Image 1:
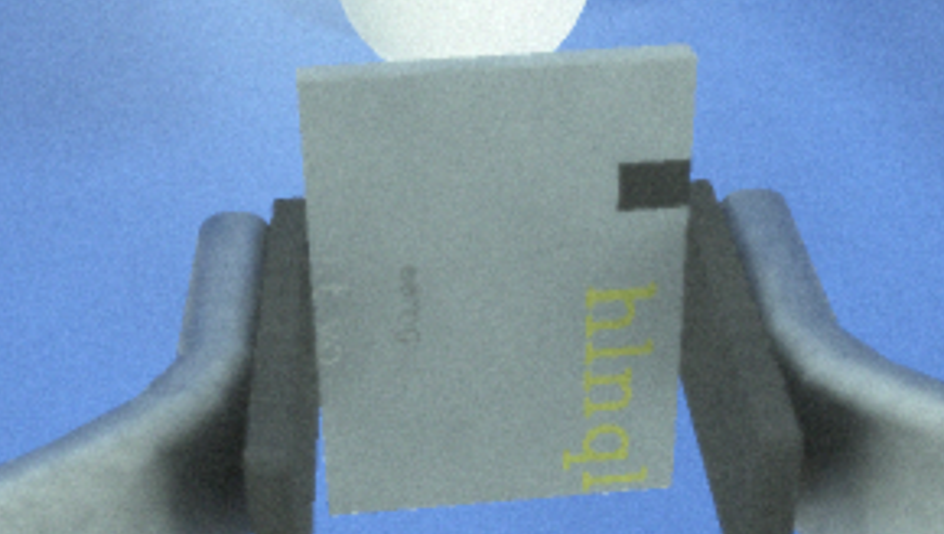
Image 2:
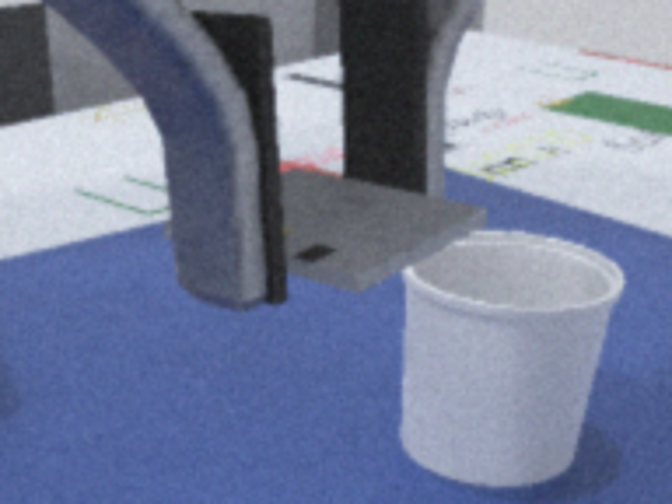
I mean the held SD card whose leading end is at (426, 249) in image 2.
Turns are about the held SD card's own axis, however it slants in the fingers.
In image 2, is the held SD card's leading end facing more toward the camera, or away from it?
Toward
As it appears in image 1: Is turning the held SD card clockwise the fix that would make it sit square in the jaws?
Yes
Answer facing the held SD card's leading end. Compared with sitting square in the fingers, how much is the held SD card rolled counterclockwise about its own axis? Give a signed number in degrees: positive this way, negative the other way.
4
